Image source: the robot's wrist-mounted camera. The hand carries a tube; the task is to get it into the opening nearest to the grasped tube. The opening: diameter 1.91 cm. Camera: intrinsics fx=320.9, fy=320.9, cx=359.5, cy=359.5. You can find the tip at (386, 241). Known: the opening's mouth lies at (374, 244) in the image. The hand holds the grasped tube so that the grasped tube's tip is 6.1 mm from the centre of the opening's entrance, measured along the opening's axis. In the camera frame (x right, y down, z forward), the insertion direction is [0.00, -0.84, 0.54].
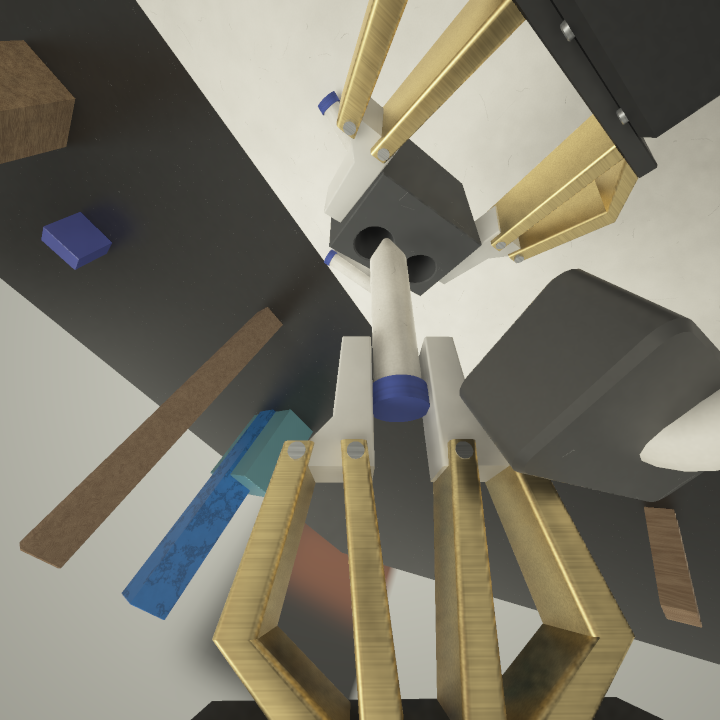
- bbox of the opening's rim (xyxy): [354, 227, 393, 260]
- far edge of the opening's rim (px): (375, 260)
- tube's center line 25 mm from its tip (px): (389, 279)
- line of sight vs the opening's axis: 38°
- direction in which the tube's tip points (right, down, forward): [0.00, -0.83, 0.55]
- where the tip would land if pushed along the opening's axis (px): (385, 233)
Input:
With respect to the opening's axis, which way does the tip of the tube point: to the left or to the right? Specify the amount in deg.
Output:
0°
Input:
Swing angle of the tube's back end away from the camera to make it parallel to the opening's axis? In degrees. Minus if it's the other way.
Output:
1
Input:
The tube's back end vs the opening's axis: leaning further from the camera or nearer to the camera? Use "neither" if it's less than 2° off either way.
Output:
neither
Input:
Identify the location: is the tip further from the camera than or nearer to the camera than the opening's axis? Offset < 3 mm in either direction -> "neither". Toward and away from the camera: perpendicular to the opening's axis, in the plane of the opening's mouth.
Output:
nearer
